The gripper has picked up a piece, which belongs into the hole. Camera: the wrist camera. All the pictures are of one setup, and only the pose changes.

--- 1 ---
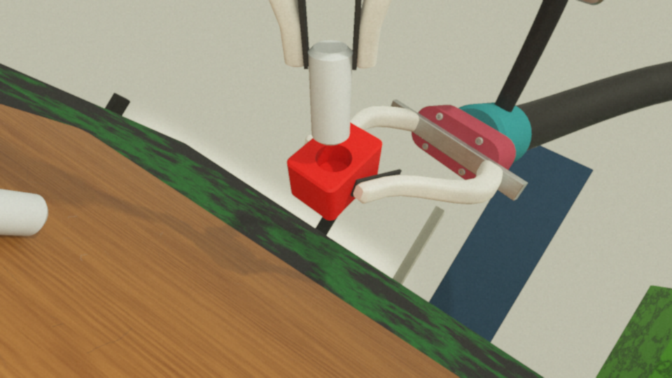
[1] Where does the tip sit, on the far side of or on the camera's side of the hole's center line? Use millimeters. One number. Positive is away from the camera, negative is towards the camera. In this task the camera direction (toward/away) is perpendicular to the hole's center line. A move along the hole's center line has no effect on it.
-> +2.9
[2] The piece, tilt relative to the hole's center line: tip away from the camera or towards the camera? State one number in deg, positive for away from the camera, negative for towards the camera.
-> -12
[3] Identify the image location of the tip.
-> (330, 137)
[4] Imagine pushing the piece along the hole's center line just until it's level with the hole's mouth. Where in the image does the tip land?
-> (330, 153)

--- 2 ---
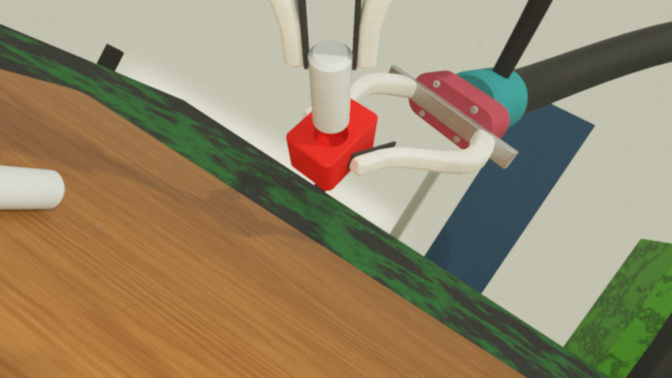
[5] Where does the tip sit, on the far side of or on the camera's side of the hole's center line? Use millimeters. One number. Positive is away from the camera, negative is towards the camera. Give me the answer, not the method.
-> 0.0
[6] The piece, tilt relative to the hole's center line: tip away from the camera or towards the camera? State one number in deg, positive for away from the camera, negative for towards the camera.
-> 0
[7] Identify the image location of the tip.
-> (330, 121)
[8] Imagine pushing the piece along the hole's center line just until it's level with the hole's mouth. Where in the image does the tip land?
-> (330, 132)

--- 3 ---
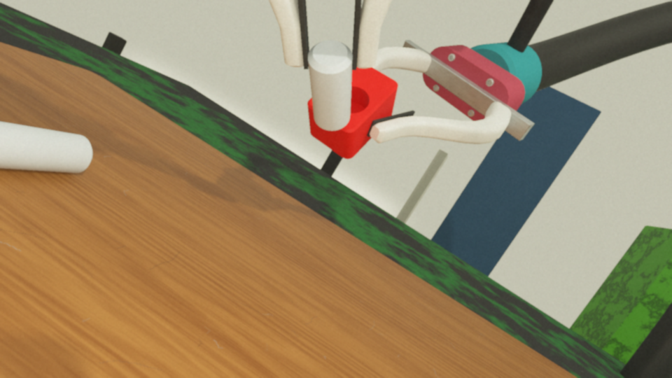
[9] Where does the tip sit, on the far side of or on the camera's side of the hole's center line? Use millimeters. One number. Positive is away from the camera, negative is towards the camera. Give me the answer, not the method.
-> -13.4
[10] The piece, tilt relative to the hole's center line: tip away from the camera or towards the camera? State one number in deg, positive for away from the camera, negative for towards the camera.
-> +2
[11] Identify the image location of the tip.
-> (332, 118)
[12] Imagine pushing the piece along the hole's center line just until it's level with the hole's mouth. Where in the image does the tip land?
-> (332, 120)

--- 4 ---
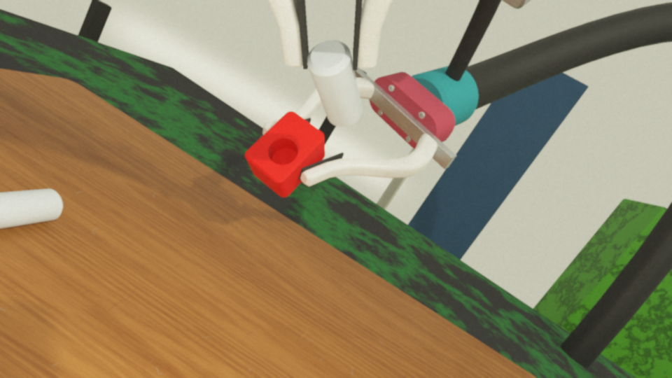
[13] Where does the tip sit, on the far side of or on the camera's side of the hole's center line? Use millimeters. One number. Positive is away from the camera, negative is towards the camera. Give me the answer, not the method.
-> -5.8
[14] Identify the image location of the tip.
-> (345, 113)
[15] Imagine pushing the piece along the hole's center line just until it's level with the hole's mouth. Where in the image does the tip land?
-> (343, 153)

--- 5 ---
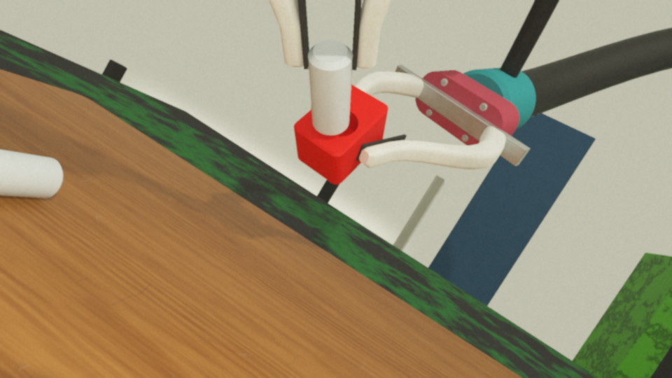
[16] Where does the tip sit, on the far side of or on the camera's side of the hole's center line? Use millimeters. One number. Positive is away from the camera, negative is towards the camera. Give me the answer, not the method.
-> -2.4
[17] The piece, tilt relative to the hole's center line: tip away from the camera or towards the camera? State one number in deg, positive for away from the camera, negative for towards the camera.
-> 0
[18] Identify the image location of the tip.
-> (330, 123)
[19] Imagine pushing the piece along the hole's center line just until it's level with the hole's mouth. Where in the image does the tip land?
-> (330, 126)

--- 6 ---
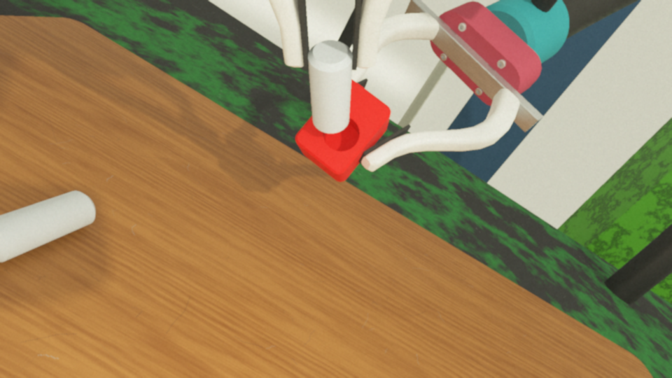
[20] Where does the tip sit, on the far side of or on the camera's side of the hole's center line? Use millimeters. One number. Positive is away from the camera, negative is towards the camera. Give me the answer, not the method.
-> +5.9
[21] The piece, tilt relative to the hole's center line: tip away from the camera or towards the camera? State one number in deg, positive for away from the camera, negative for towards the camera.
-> -20
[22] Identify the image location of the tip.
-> (330, 121)
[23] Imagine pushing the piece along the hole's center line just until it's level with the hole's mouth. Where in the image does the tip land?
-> (331, 123)

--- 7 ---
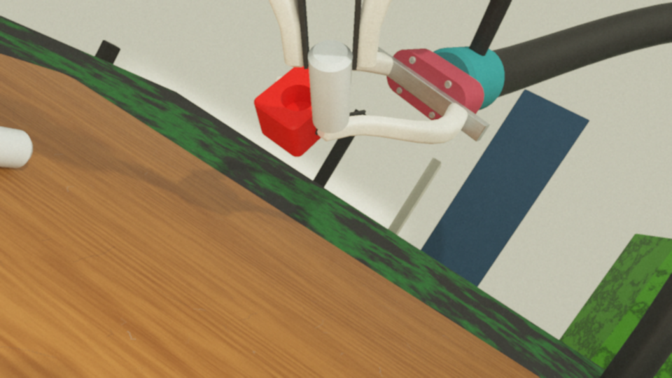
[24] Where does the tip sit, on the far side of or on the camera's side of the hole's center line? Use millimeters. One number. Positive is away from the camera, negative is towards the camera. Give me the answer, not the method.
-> -18.5
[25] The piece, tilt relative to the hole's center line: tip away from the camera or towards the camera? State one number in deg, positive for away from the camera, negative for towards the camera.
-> 0
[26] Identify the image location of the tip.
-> (330, 121)
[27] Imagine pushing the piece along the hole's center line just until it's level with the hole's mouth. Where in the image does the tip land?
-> (330, 124)

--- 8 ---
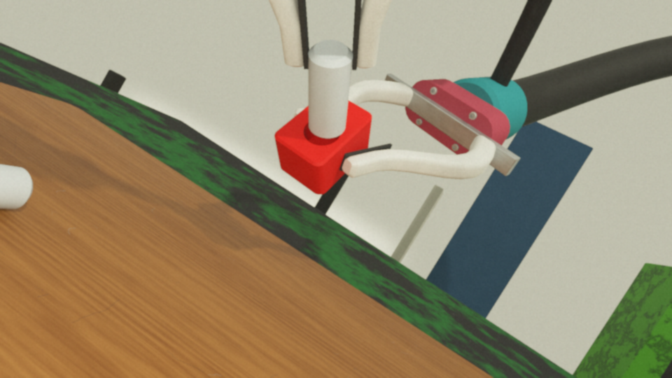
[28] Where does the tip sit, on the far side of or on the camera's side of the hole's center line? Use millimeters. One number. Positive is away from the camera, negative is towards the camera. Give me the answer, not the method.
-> +1.4
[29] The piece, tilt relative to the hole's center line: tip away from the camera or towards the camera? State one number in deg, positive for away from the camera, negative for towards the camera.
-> -3
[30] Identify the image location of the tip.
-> (326, 127)
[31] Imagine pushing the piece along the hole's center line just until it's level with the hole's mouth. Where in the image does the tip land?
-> (326, 128)
